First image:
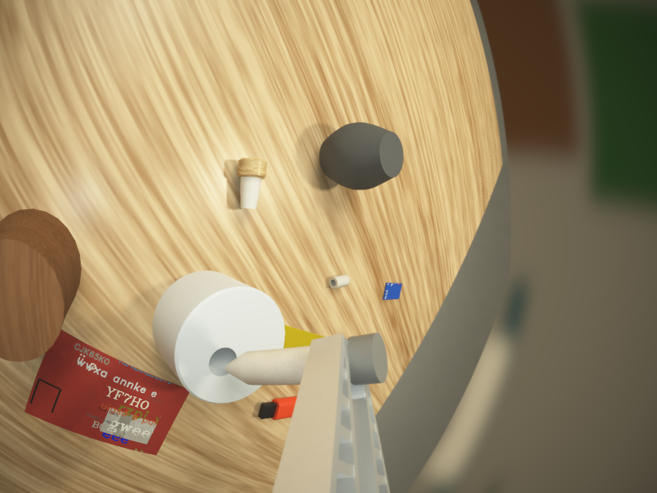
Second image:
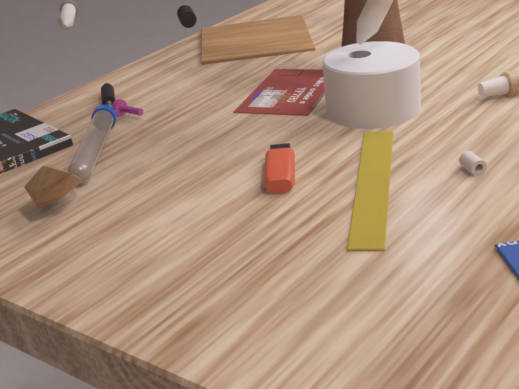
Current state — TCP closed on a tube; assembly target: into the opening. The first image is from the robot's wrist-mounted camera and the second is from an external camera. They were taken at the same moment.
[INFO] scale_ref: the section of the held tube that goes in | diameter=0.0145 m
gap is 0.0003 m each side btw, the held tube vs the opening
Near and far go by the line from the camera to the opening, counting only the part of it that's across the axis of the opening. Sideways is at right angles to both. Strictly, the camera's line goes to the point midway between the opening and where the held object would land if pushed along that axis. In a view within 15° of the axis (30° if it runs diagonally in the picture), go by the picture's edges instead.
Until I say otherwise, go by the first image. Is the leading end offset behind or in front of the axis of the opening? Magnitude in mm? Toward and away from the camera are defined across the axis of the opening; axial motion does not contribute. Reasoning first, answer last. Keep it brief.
The first image: leading end at (228, 368), opening at (223, 362)
The second image: leading end at (359, 42), opening at (359, 54)
Let g be the gap along the axis, d the offset away from the first image's camera, and s the offset downward in the first image
s ≈ 0.7 mm
In the first image it looks 3.4 mm out along the axis: 0.63 g + 0.77 d = 3.4
In the second image it looks 7.3 mm out along the axis: 0.95 g - 0.27 d + 0.16 s = 7.3
Solving: g = 7.2 mm, d = -1.4 mm
Final answer: 1.4 mm in front
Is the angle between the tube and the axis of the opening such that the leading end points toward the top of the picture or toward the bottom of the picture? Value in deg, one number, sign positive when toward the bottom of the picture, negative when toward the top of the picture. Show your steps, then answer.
Leading end at (228, 368)
50 mm back along its center line: (329, 363)
If it were straight, that would be at (304, 429)
The difference has a component of 68.8 px toward the top of the picture
At about 2.82 px/mm, that's 68.8 / 2.82 = 24.4 mm
Its tail end leans asin(24.4 / 50) = 29° that way, so its leading end points toward the bottom of the picture
Final answer: 29
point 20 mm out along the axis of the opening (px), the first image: (246, 382)
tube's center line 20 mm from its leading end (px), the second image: (372, 16)
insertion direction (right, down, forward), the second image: [0.11, 0.88, 0.46]
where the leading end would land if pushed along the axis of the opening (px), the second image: (359, 53)
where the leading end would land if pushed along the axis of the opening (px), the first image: (220, 361)
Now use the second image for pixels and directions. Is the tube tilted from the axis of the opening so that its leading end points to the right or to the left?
left
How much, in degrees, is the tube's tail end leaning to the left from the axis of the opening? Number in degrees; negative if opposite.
-27
